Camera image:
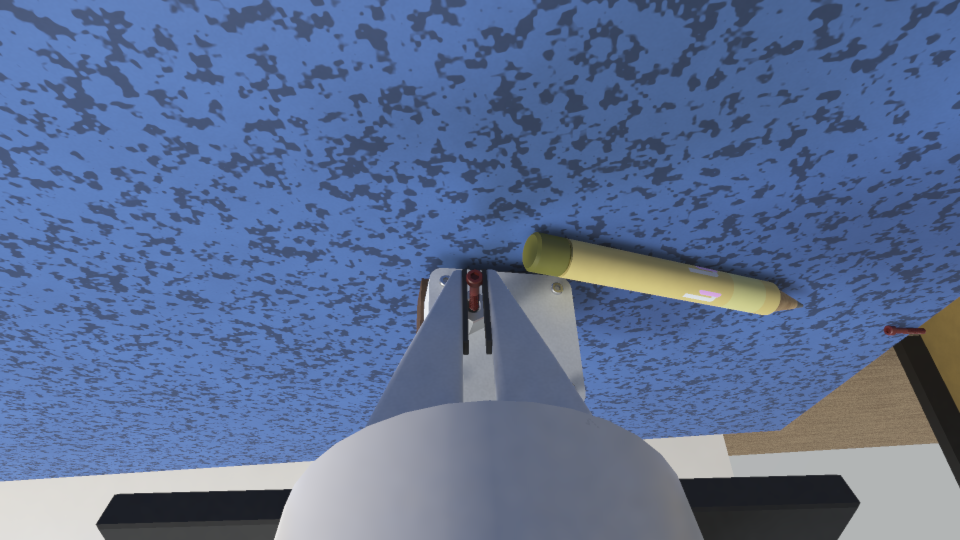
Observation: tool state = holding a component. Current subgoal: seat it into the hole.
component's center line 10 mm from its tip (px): (474, 290)
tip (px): (474, 306)
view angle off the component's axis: 26.8°
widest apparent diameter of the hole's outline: 14 px
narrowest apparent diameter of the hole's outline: 12 px
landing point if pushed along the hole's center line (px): (473, 308)
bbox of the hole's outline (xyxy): [466, 299, 479, 311]
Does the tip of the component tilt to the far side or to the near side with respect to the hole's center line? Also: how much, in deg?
far side, 3.5°
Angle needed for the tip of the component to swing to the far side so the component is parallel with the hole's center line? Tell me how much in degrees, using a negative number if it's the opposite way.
-3.5
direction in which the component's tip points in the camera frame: [-0.02, 0.51, 0.86]
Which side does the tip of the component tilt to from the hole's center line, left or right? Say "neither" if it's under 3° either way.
right
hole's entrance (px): (472, 305)
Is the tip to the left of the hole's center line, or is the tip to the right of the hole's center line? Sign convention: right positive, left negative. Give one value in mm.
0
